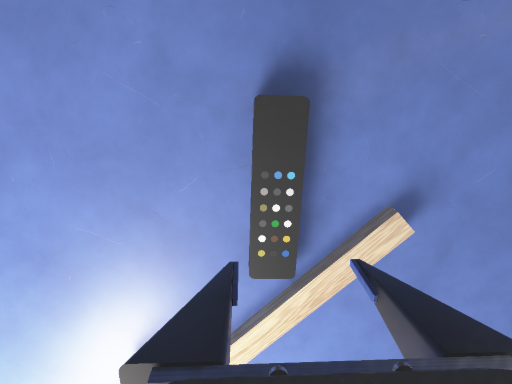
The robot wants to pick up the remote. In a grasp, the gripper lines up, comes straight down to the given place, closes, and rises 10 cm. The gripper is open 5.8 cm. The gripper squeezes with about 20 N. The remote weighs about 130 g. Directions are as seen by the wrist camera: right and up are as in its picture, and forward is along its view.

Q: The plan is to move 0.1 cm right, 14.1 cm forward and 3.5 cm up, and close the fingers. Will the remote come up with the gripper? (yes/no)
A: yes

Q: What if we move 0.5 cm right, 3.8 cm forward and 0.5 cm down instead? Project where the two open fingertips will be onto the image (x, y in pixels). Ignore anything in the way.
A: [249, 258] and [339, 257]

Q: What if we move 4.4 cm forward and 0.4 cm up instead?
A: [242, 242] and [329, 240]

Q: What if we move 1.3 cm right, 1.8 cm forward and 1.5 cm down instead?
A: [263, 283] and [362, 281]

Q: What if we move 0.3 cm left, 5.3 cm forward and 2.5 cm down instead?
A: [239, 282] and [322, 280]

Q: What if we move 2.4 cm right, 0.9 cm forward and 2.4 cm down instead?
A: [282, 304] and [387, 301]

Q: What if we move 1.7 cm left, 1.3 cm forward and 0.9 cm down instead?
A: [210, 275] and [313, 272]

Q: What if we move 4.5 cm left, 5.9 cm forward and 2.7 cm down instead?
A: [180, 282] and [262, 280]

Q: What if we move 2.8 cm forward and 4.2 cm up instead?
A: [241, 184] and [335, 183]
